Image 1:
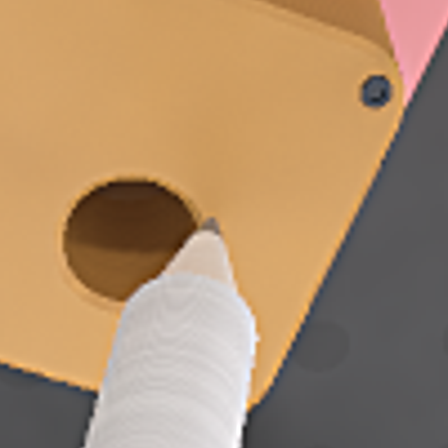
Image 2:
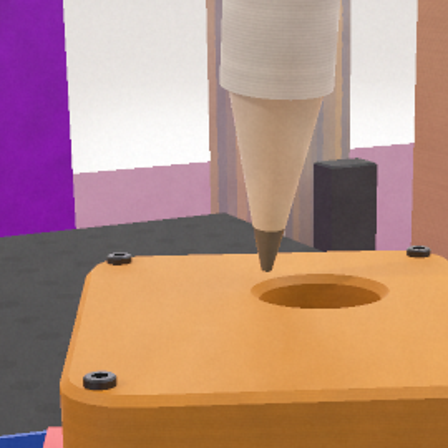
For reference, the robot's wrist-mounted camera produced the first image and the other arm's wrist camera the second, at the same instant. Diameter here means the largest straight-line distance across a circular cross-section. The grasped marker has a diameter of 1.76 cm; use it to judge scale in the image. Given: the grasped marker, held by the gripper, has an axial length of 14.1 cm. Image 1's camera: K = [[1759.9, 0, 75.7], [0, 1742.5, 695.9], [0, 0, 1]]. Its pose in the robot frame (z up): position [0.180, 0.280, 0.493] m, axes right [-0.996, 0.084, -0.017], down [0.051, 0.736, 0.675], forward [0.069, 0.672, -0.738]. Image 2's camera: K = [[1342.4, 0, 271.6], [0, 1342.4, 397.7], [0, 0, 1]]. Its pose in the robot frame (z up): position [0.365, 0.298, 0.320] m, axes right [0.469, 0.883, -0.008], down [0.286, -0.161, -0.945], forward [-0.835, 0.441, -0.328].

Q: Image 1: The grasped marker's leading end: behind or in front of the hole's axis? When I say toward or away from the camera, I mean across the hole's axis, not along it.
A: in front

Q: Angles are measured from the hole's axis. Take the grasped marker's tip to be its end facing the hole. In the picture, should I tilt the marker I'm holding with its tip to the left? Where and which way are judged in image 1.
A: Yes

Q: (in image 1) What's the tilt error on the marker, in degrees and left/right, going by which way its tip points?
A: 8° right
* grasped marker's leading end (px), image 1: [211, 223]
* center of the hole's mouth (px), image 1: [130, 246]
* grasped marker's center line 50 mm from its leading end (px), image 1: [168, 420]
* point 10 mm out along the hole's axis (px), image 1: [131, 281]
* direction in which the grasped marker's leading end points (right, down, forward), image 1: [0.16, -0.67, 0.72]
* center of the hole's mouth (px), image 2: [319, 290]
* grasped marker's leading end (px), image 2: [266, 269]
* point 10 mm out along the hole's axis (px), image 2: [320, 228]
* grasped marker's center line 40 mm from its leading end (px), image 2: [280, 21]
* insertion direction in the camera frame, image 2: [0.01, 0.94, 0.33]
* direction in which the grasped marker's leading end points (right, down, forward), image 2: [-0.05, 0.89, 0.45]
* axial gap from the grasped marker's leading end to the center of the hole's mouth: 1.3 mm
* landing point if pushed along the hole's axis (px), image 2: [266, 277]
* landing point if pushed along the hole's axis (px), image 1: [211, 218]

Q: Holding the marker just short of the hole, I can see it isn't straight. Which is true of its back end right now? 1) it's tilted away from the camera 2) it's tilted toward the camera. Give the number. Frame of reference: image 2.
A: 2

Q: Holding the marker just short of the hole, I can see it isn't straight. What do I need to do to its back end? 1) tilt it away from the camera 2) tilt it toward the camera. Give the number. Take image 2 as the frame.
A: 1

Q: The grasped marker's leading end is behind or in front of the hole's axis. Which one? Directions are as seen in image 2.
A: behind
